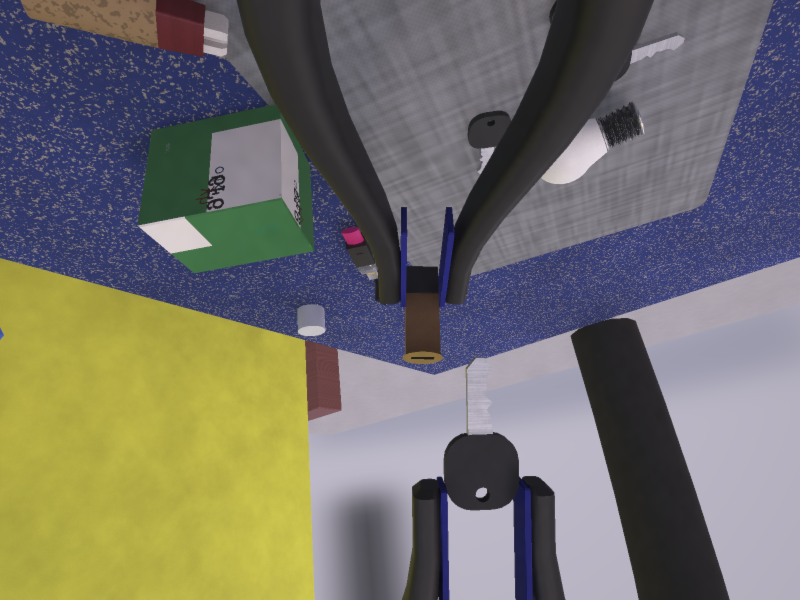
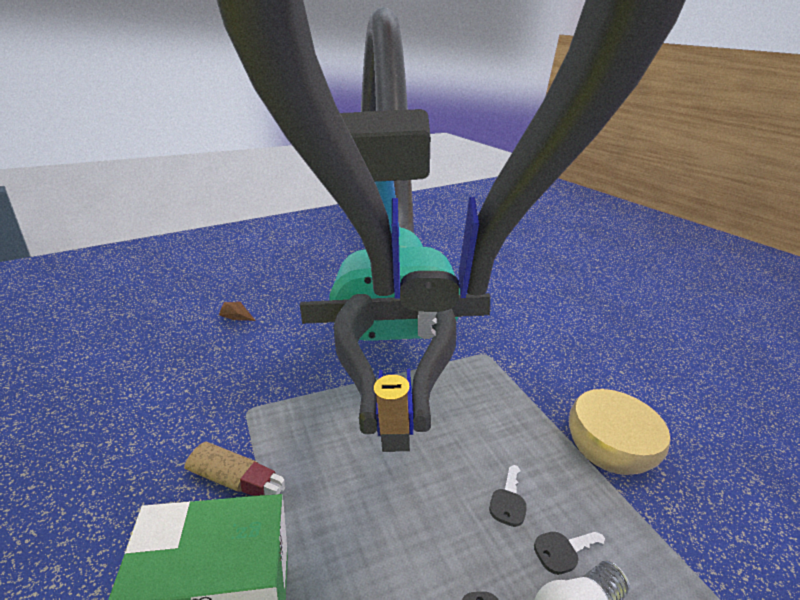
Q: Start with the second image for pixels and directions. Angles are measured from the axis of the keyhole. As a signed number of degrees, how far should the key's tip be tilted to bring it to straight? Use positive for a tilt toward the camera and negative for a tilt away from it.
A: +24°
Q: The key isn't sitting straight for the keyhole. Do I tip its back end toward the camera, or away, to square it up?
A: Away
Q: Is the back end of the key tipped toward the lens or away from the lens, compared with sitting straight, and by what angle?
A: Toward the lens, 24°
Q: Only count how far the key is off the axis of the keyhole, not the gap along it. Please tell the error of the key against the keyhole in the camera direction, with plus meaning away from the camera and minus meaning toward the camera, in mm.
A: +21 mm
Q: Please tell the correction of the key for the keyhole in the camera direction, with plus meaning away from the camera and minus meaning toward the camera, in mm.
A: -21 mm
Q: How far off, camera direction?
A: 21 mm too far from the camera.
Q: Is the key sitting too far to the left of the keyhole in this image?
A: No
